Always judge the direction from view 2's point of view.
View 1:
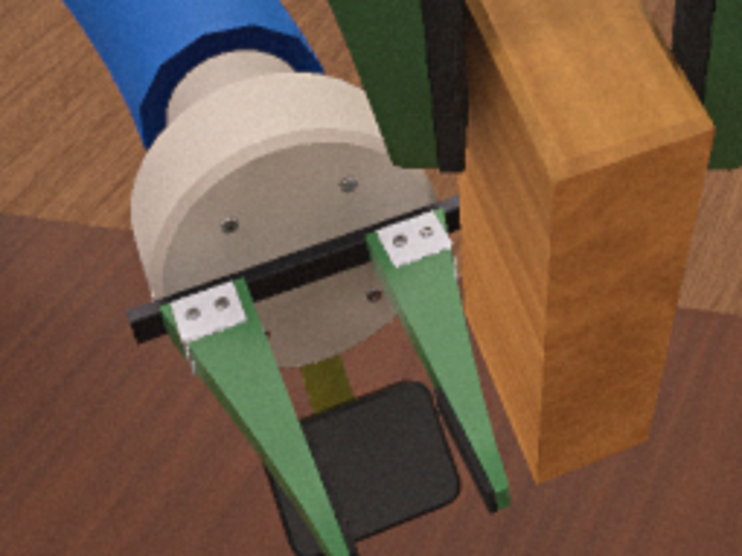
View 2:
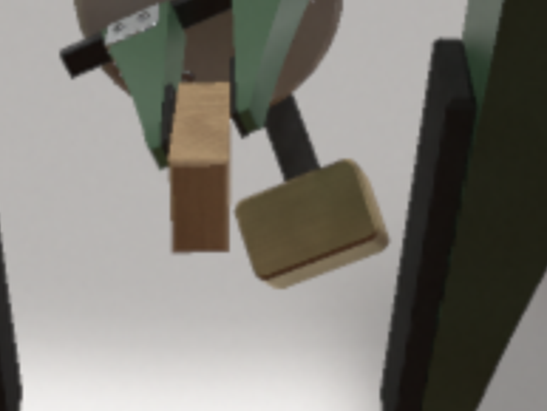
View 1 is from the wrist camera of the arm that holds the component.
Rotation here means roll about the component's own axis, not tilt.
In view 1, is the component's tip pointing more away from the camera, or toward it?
away
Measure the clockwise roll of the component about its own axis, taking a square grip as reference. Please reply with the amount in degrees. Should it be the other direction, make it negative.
23
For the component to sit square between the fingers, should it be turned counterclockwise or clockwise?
counterclockwise
